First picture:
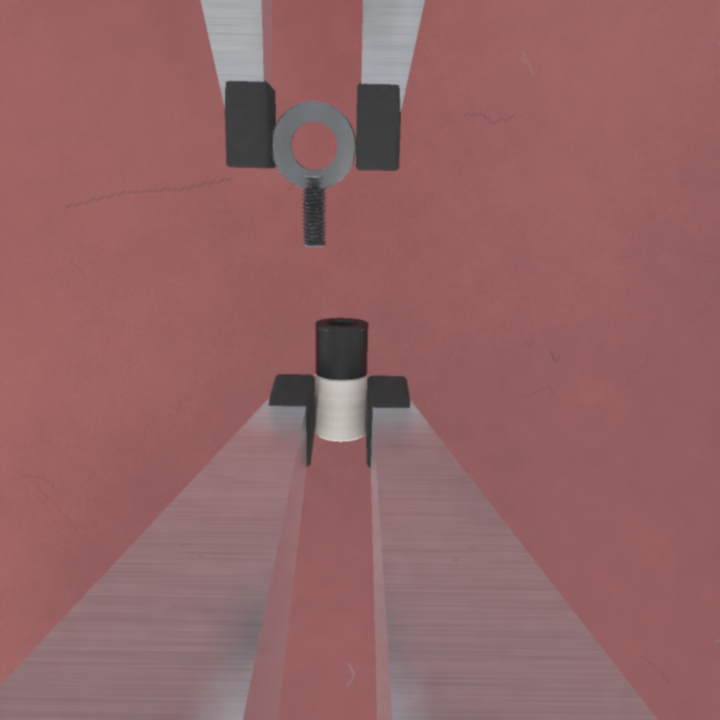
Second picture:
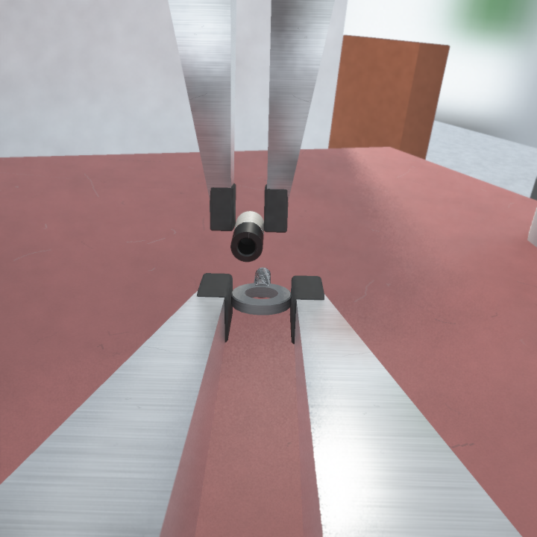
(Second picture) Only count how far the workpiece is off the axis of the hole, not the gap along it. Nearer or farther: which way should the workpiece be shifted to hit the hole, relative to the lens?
Nearer
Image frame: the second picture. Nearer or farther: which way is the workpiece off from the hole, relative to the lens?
Farther
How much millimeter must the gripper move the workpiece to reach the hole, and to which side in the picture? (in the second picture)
6.1 mm to the left
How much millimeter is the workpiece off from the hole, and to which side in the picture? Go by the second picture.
6.1 mm to the right
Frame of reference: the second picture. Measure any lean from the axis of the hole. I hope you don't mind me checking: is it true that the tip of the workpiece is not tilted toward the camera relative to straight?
Yes
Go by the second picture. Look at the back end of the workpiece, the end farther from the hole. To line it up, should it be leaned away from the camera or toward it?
Away
